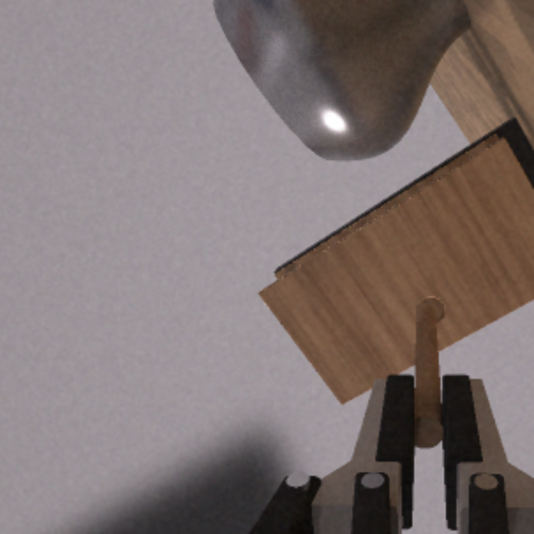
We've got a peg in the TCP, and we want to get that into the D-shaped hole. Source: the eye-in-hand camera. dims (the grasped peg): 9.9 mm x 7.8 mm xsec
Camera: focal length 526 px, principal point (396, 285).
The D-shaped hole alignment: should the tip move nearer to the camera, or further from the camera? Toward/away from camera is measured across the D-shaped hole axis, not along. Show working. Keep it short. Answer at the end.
Tip at (423, 315), D-shaped hole at (431, 310)
Gap along the axis ≈ 10.0 mm
Pushed straight in, it lands at (423, 306)
Its miss has a component of 4.2 px nearer to the camera
Scale that way ≈ 2.21 px/mm
Offset = 4.2 / 2.21 = 1.9 mm
So: further
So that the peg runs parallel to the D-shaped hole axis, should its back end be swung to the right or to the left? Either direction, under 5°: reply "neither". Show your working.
Tip at (423, 315)
50 mm back along its center line: (424, 377)
If it were straight, that would be at (422, 375)
The difference has a component of 1.7 px to the right
At about 3.19 px/mm, that's 1.7 / 3.19 = 0.5 mm
Its back end leans asin(0.5 / 50) = 1° that way, so its tip points to the left
So: neither
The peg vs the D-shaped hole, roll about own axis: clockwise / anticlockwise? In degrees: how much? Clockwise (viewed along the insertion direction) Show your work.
Across its tip, its midline runs from (413, 315) to (433, 315)
Matched to the D-shaped hole, that would run from (415, 320) to (431, 310)
So it's rolled about 31° clockwise
So: clockwise, 31°
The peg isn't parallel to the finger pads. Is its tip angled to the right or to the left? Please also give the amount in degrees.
left, 1°
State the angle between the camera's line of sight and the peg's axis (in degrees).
23°
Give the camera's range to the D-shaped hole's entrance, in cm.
22.3 cm
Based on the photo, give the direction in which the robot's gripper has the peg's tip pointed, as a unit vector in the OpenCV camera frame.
[0.04, -0.34, 0.94]
